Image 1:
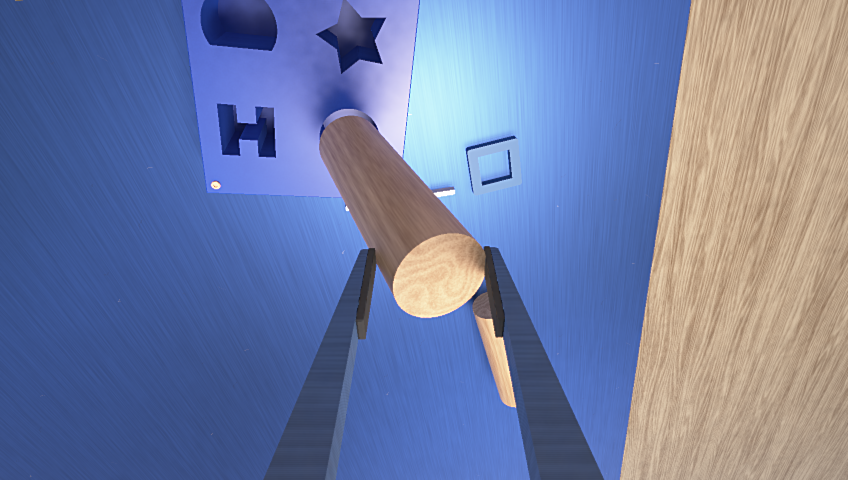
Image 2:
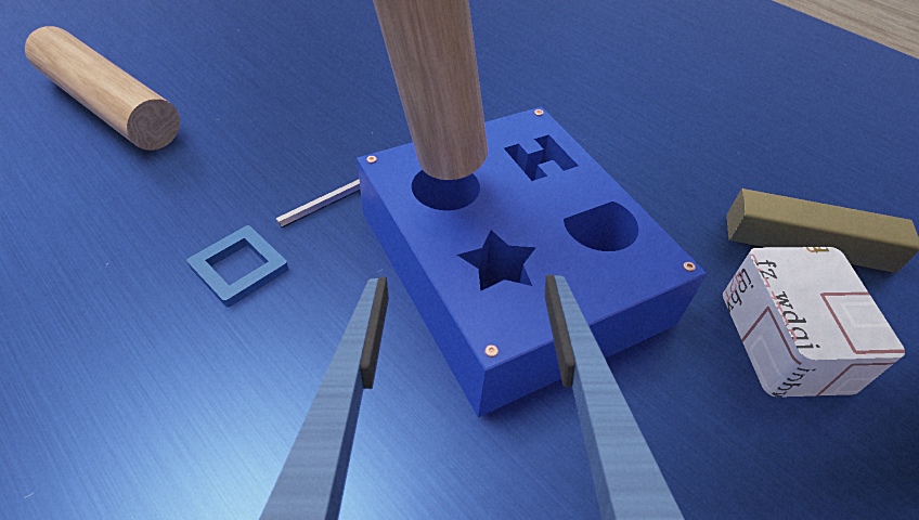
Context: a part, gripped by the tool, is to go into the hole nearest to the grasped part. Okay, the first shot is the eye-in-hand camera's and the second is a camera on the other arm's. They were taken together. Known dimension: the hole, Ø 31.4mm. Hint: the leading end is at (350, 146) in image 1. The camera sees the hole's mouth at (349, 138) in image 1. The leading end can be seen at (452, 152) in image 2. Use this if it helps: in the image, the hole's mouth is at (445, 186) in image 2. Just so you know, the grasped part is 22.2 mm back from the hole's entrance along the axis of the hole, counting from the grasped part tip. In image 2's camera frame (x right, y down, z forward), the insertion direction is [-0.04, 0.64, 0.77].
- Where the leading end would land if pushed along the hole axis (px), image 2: (451, 191)
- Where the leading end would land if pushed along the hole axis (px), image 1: (349, 130)
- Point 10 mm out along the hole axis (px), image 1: (350, 145)
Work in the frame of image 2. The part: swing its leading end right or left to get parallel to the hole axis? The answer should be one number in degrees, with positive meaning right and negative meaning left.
-10.2
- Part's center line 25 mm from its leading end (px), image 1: (363, 165)
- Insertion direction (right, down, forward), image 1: [-0.15, -0.54, 0.83]
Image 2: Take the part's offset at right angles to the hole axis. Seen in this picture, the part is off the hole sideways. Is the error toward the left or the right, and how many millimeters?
Toward the right, 2.4 mm
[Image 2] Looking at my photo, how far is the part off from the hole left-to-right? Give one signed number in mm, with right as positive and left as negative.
+2.4 mm
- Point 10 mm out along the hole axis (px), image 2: (446, 169)
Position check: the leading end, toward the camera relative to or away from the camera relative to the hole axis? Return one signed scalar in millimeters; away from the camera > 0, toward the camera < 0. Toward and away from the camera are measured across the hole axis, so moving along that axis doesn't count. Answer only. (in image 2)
-3.5
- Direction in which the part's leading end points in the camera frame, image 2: [0.13, 0.54, 0.83]
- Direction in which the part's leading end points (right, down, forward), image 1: [-0.36, -0.50, 0.78]
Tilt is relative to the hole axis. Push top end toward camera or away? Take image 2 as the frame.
away
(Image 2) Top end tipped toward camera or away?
toward
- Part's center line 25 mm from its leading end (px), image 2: (443, 107)
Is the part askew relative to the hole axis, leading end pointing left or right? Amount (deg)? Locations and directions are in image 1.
12.5° left
